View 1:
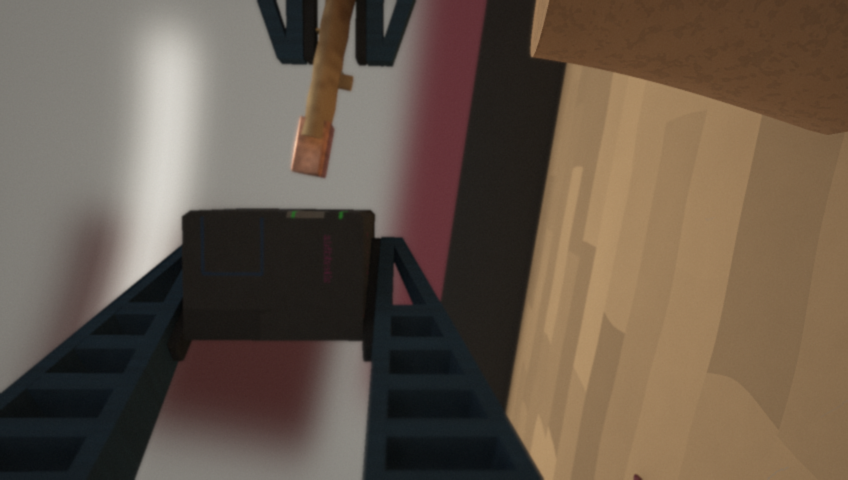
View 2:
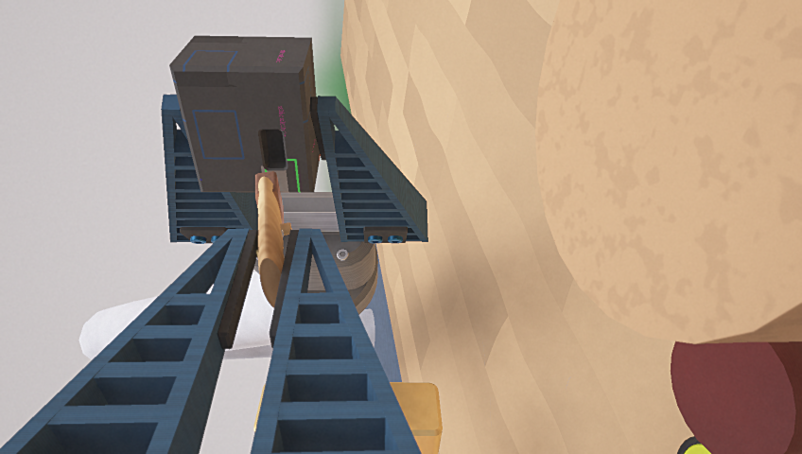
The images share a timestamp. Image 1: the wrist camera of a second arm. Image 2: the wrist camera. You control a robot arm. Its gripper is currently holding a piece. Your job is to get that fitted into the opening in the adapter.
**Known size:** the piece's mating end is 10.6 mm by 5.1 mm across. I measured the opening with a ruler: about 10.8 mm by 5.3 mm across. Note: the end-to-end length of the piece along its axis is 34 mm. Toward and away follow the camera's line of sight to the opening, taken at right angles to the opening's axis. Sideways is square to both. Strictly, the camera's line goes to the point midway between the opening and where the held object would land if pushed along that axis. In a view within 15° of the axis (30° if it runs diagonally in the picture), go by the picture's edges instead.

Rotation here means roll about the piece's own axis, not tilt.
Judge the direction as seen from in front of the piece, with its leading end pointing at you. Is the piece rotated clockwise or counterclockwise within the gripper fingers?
Clockwise
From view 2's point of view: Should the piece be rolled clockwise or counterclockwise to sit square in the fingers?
Clockwise
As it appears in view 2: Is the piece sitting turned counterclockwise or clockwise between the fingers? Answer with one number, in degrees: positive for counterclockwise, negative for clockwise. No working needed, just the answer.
3.2
